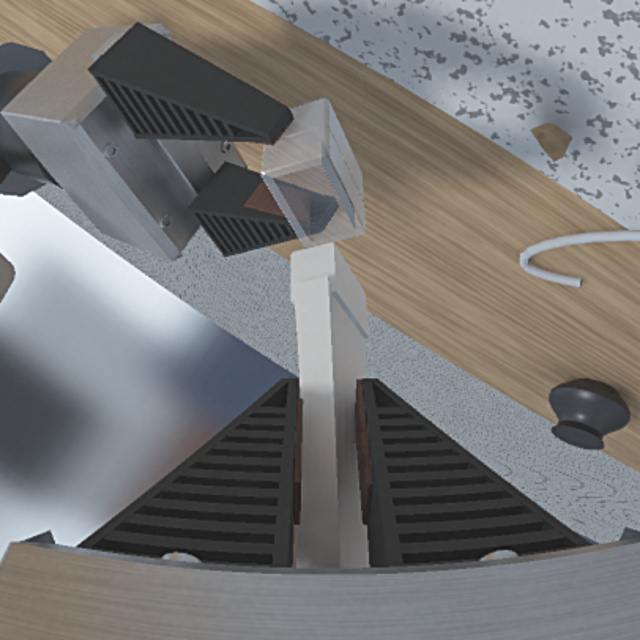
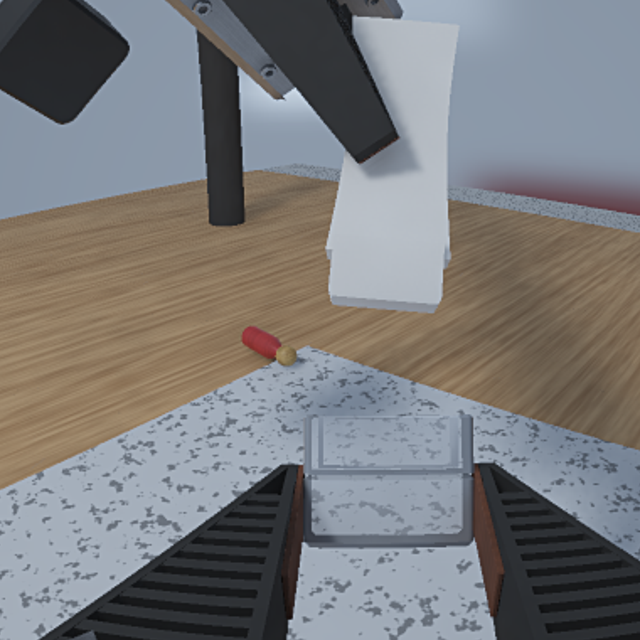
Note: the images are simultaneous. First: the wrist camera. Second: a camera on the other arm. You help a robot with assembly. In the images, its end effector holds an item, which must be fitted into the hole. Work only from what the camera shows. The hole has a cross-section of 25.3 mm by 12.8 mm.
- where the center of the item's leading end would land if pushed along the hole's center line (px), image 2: x=384, y=417
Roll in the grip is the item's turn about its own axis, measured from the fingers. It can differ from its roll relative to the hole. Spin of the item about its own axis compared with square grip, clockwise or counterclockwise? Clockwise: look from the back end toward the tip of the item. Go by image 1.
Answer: counterclockwise
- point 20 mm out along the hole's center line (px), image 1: x=315, y=267
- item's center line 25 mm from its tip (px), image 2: x=393, y=189
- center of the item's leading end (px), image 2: x=383, y=304
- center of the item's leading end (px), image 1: x=330, y=271
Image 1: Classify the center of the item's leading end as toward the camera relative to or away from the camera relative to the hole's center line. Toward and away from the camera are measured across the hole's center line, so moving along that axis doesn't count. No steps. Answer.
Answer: toward
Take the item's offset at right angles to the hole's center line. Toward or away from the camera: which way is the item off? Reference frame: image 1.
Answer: Toward the camera
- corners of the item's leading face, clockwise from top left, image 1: x=293, y=251, x=333, y=241, x=363, y=289, x=327, y=298
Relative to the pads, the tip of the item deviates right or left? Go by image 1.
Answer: left
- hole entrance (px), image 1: x=315, y=205
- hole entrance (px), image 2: x=387, y=417
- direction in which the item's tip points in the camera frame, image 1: [-0.02, -0.74, 0.67]
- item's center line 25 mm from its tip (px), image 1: x=334, y=373
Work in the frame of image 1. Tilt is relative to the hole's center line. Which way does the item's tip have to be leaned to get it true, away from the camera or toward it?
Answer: Away
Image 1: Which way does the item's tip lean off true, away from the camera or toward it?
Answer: Toward
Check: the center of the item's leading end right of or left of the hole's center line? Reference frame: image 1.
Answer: right
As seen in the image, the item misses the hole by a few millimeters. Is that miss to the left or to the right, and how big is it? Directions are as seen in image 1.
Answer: To the right, 3.4 mm
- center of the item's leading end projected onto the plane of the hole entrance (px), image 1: x=329, y=200
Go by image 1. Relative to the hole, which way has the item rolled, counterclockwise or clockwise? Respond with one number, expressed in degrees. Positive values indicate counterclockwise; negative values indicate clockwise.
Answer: 0
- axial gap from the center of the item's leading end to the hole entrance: 0.0227 m
